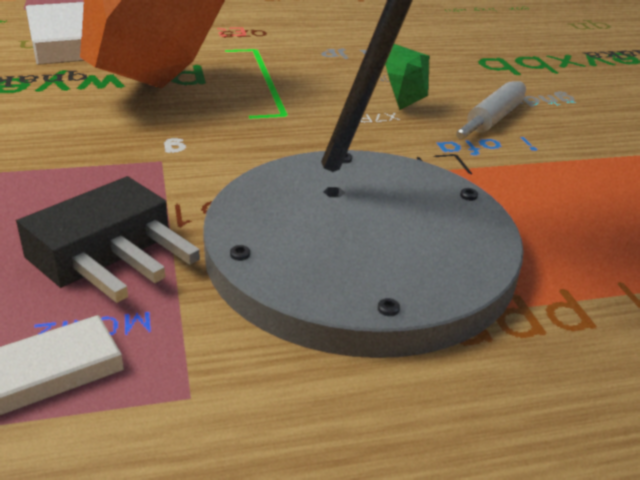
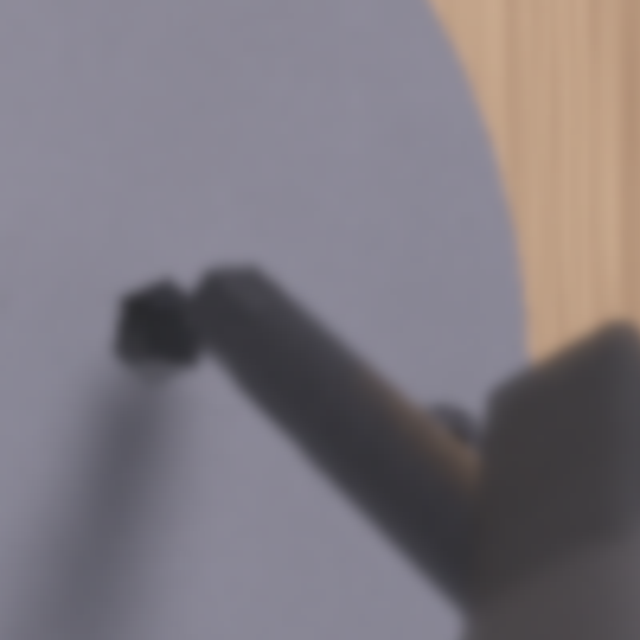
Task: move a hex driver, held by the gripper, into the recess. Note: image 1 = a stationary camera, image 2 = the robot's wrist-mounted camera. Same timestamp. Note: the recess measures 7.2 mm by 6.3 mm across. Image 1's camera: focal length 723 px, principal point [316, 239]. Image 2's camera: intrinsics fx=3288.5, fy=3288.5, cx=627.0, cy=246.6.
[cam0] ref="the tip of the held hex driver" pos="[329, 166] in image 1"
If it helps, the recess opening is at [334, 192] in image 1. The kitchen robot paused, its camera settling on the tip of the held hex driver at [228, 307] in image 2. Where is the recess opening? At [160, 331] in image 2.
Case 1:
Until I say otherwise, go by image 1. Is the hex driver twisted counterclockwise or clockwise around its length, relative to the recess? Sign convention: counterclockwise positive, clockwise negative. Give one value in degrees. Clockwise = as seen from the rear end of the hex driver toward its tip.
-15
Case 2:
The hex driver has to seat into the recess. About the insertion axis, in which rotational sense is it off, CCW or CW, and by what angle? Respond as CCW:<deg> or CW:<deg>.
CW:15
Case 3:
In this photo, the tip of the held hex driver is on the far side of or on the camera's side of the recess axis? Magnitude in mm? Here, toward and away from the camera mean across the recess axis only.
Camera's side, 0.5 mm
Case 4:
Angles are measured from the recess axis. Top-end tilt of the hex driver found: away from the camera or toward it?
The top end is tilted 6° toward the camera.
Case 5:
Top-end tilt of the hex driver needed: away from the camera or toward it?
The top end needs tilting 6° away from the camera.
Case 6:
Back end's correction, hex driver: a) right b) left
b
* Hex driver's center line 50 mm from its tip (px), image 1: [391, 20]
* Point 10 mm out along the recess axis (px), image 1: [336, 164]
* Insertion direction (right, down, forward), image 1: [-0.05, 0.82, 0.57]
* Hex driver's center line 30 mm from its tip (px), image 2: [397, 465]
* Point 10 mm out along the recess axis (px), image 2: [233, 339]
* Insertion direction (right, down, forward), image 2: [-0.56, -0.02, 0.83]
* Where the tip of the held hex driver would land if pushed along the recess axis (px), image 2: [160, 301]
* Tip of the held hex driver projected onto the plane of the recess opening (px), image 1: [328, 192]
